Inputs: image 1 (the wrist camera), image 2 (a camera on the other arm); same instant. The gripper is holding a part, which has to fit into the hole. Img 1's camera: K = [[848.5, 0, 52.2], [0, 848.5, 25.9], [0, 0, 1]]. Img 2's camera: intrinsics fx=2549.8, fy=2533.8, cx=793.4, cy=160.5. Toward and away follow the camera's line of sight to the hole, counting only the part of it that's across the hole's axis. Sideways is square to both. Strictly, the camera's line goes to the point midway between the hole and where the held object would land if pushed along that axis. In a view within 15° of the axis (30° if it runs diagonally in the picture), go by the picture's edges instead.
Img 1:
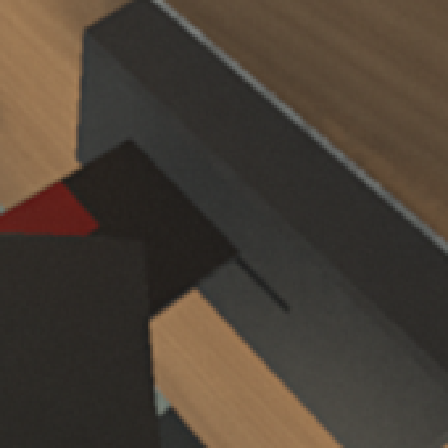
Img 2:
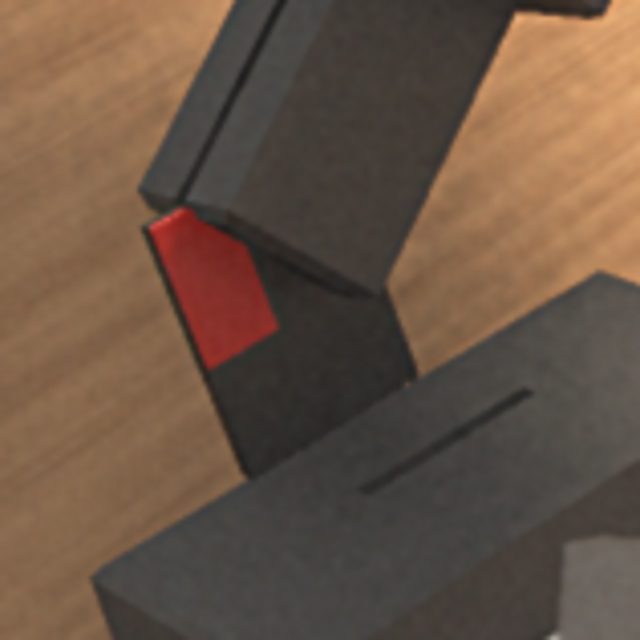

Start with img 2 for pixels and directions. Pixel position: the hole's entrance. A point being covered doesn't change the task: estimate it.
(448, 440)
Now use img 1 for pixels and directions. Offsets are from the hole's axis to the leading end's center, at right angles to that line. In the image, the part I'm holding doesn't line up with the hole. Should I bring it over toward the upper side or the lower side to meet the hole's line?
lower
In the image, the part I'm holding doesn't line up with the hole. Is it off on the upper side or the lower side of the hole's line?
upper
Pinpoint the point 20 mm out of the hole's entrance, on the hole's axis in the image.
(132, 328)
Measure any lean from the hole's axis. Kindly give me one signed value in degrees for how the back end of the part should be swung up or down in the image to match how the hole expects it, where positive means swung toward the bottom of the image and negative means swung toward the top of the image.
+3°
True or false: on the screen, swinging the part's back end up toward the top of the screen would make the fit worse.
True
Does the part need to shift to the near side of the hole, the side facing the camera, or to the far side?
far
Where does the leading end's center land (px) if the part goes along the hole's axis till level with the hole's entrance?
(200, 181)
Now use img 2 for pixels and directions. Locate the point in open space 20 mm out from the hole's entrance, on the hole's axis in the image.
(404, 289)
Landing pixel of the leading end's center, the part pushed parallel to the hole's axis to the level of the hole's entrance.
(342, 453)
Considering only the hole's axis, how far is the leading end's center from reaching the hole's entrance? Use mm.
4 mm
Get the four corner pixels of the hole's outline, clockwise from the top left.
(356, 490), (523, 387), (536, 392), (369, 496)
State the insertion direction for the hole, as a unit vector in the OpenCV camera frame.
[0.18, 0.89, 0.42]
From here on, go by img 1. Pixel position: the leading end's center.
(181, 195)
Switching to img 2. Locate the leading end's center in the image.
(333, 425)
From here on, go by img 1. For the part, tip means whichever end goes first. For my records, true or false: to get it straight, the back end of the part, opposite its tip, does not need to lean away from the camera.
False
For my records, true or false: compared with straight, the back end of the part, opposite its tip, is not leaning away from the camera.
True
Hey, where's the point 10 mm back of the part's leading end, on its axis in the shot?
(131, 227)
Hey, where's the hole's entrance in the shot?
(229, 250)
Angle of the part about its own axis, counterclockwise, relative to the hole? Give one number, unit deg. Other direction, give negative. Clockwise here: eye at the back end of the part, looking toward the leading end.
0
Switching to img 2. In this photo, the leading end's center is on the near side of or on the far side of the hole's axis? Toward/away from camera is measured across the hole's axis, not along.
far side
